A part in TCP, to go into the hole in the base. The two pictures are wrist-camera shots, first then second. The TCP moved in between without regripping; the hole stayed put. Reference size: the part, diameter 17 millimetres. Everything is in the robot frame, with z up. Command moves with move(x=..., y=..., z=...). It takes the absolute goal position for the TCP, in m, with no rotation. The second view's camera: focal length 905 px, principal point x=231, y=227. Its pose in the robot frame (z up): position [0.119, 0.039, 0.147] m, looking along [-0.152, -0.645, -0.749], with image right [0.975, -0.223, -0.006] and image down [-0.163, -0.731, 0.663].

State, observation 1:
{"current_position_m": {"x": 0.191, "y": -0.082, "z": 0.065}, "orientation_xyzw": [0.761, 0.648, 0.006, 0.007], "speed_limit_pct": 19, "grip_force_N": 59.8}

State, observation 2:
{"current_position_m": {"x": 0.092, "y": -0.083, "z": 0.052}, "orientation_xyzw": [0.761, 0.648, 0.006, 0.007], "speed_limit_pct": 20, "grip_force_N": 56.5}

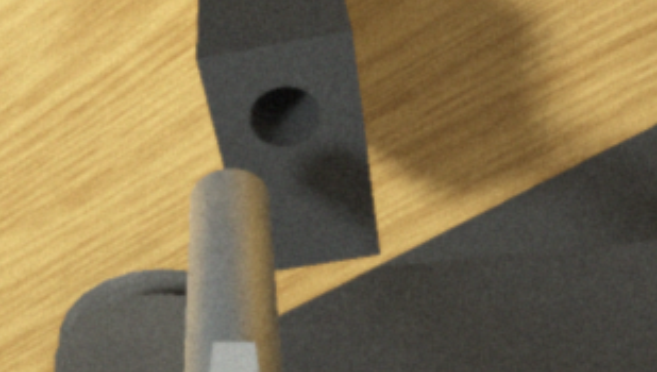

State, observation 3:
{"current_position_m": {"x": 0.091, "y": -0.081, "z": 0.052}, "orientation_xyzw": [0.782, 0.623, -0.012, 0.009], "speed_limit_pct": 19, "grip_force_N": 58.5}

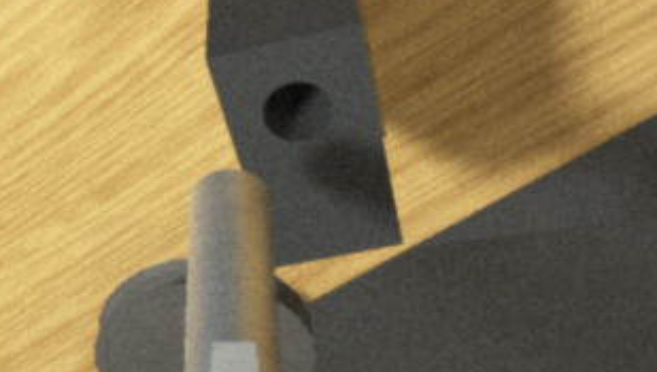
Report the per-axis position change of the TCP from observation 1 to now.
{"x": -0.100, "y": 0.001, "z": -0.013}

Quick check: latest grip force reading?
58.5 N
